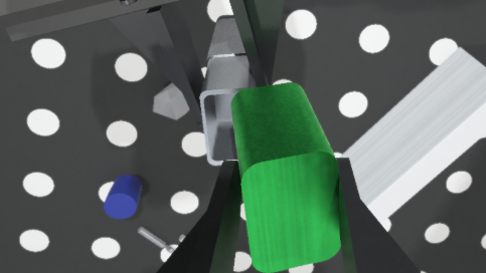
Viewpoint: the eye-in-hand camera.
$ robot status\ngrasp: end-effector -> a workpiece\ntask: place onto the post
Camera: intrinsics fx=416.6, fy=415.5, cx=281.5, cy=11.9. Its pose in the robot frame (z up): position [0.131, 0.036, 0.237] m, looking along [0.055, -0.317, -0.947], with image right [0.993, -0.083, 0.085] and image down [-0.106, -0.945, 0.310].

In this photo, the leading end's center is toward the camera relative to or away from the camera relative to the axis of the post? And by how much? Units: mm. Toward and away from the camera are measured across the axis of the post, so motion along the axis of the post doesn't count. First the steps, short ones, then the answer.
Leading end at [271, 132], post at [231, 127]
Gap along the axis ≈ 4.8 mm
Pushed straight on, it lands at [270, 123]
Its miss has a component of 4.1 px toward the camera
Scale that way ≈ 2.77 px/mm
Offset = 4.1 / 2.77 = 1.5 mm
Answer: Toward, 1.5 mm
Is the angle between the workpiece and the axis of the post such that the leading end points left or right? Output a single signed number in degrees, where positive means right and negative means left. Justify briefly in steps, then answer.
Leading end at [271, 132]
30 mm back along its center line: [291, 206]
If it were straight, that would be at [276, 207]
The difference has a component of 15.6 px right
At about 4.27 px/mm, that's 15.6 / 4.27 = 3.7 mm
Its rear end leans asin(3.7 / 30) = 7° that way, so its leading end points left
Answer: -7
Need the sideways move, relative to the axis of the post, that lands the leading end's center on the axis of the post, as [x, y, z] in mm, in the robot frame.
[-12.4, 0.0, -0.3]
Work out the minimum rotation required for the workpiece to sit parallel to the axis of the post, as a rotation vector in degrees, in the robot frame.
[-1, -7, 0]
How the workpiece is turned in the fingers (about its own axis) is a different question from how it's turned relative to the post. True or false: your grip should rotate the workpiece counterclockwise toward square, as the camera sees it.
False
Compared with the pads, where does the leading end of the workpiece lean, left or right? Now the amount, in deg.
Left, 12 degrees
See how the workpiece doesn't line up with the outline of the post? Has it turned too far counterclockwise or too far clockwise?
counterclockwise
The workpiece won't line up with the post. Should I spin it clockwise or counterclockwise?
Spin it 2° clockwise.
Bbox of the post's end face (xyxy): [198, 86, 261, 166]
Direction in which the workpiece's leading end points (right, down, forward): [-0.18, -0.31, 0.93]
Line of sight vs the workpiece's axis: 36 degrees
